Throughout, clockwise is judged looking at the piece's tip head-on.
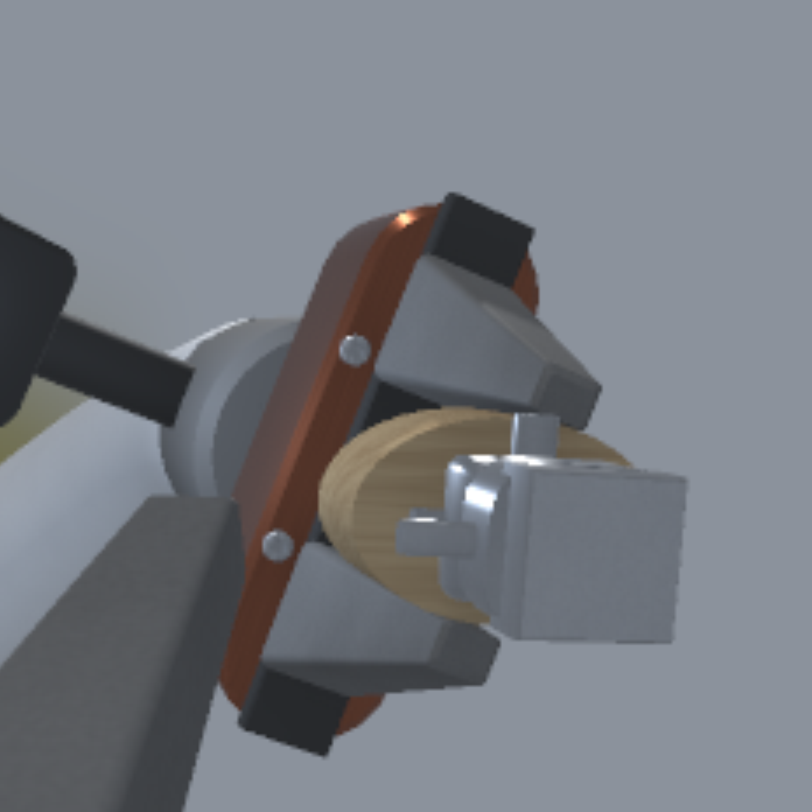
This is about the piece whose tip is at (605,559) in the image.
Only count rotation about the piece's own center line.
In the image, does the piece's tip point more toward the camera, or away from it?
toward
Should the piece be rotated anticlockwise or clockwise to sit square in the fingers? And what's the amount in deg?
18° clockwise
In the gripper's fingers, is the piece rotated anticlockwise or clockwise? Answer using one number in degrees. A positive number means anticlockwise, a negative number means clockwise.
18
